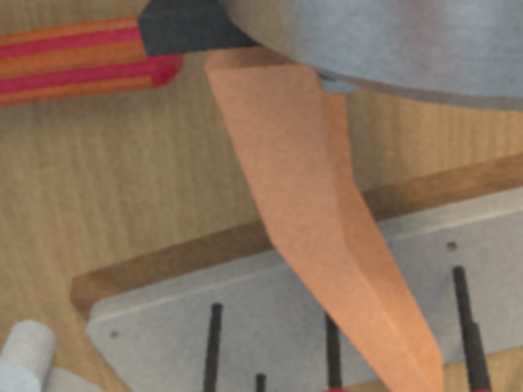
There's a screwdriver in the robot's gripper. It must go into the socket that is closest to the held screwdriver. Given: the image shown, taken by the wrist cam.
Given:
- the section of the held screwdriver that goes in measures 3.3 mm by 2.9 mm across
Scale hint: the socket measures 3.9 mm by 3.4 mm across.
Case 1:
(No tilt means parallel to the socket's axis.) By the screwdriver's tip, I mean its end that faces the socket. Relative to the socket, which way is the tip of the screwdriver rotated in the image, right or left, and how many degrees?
Right, 2 degrees

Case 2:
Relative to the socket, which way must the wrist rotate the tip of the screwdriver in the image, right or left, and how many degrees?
Left, 2 degrees

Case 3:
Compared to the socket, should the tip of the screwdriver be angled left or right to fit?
Left.

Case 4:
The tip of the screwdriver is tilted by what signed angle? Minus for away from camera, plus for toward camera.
-2°

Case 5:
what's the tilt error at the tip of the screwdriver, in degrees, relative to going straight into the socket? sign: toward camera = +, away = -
-2°

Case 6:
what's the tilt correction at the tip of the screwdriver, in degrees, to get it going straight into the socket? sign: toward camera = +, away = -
+2°

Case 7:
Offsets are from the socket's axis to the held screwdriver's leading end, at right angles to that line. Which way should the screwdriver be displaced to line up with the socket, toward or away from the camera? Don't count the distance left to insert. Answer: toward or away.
toward
